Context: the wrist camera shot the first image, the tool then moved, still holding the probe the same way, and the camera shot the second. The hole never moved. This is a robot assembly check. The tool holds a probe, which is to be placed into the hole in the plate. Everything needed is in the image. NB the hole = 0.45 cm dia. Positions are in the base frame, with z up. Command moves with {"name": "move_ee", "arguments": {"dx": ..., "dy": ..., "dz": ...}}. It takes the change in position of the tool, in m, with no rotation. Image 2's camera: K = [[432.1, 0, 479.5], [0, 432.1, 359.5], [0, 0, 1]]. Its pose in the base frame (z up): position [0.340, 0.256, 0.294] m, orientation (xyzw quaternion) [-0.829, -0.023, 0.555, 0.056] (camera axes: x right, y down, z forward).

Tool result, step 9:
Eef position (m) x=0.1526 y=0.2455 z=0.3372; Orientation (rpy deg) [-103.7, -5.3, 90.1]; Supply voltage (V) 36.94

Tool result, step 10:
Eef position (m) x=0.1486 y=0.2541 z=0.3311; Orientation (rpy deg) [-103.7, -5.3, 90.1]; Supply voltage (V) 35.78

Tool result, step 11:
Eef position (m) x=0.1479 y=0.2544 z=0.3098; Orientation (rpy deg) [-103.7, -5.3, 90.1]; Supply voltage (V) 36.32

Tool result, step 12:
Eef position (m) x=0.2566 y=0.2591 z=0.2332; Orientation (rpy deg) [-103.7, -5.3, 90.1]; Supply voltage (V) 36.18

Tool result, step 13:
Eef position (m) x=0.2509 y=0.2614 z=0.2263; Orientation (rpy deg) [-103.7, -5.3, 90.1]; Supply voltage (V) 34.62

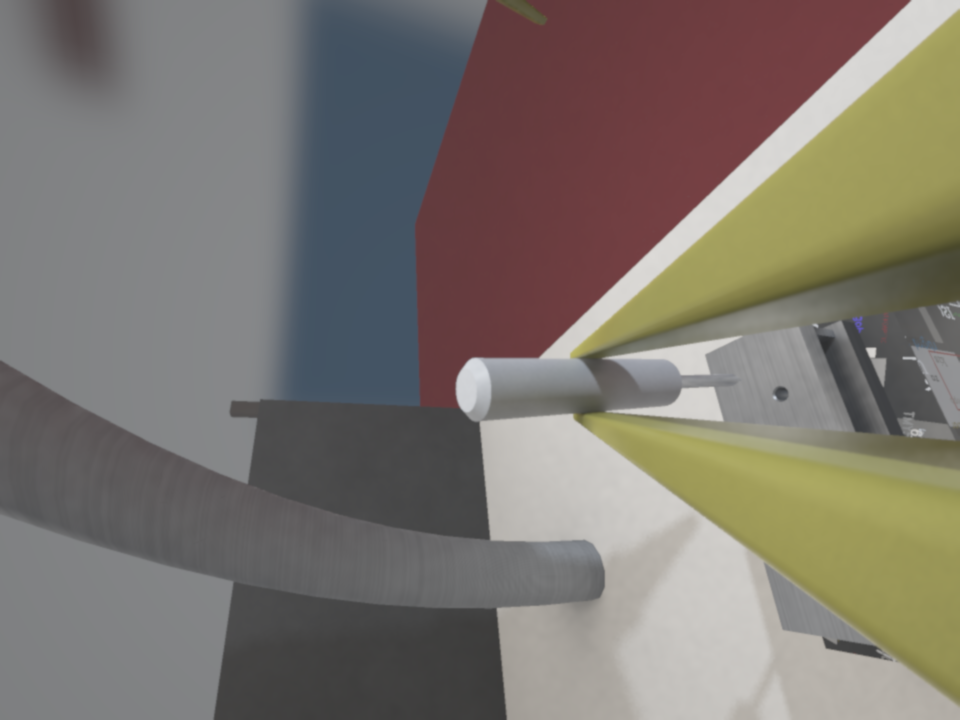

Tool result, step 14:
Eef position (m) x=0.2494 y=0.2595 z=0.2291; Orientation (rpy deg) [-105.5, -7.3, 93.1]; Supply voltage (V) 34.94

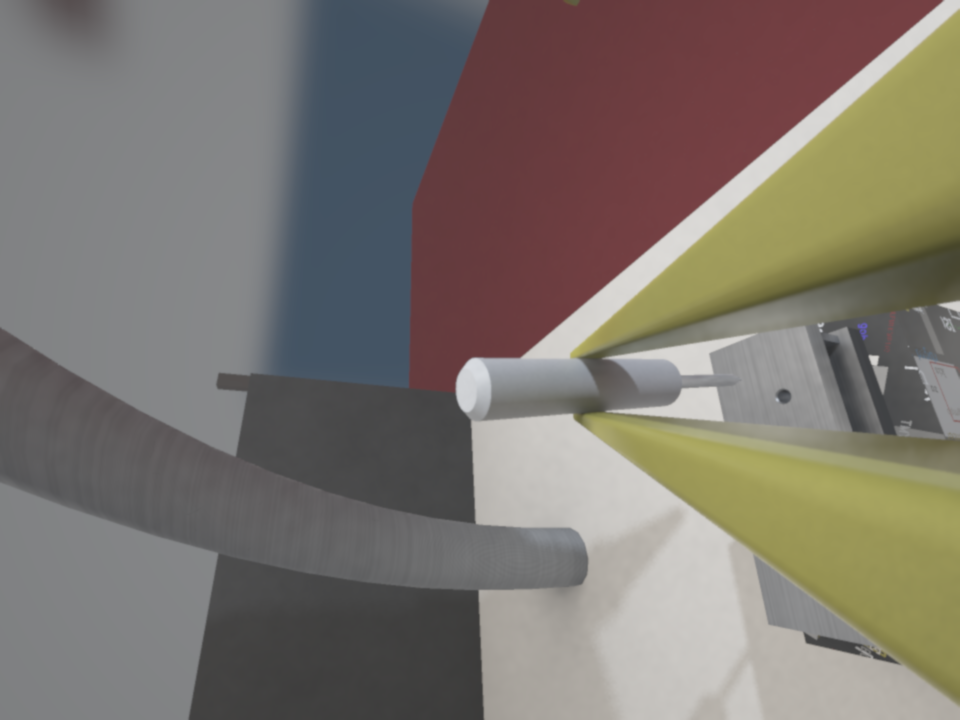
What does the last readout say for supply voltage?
34.94 V
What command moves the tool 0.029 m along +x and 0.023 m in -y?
{"name": "move_ee", "arguments": {"dx": 0.0290, "dy": -0.0230, "dz": 0.0000}}
